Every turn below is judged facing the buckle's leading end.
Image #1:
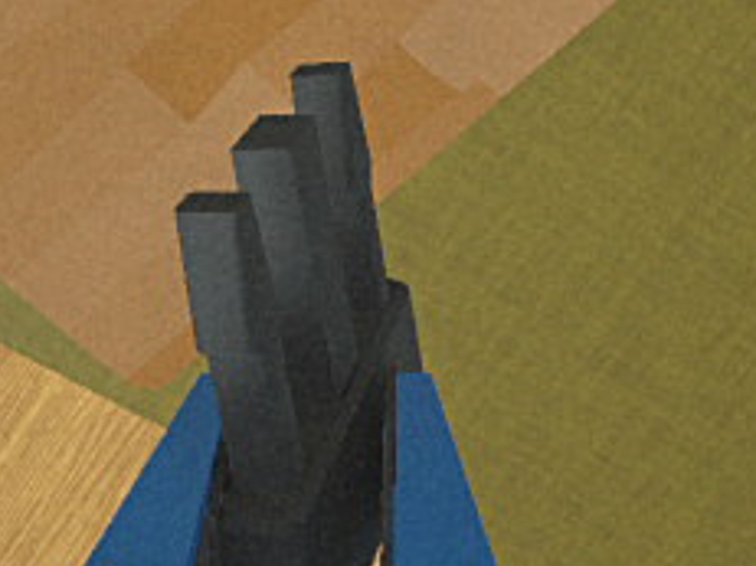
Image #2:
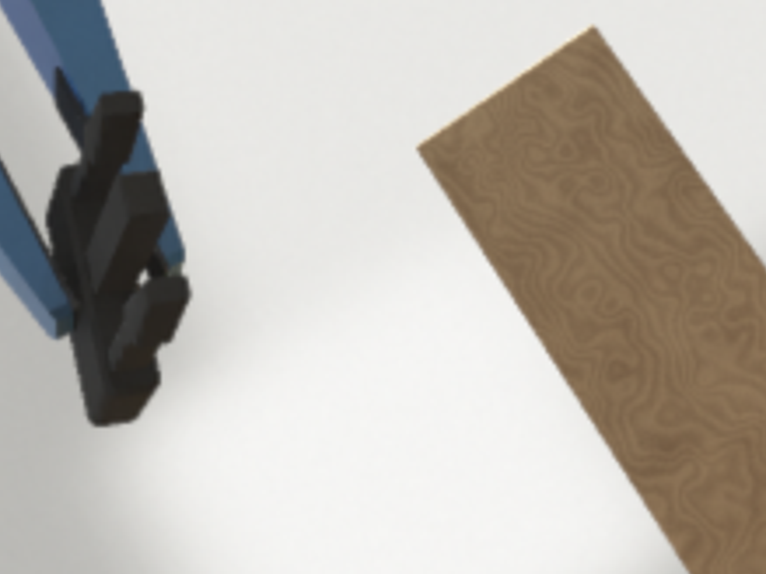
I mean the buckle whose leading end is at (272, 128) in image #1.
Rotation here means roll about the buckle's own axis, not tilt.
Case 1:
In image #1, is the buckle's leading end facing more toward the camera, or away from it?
Toward

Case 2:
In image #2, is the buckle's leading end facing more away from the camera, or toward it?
Toward

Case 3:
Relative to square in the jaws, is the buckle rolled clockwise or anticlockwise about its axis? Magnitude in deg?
Clockwise, 15°

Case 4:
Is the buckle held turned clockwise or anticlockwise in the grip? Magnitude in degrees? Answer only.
Clockwise, 15°
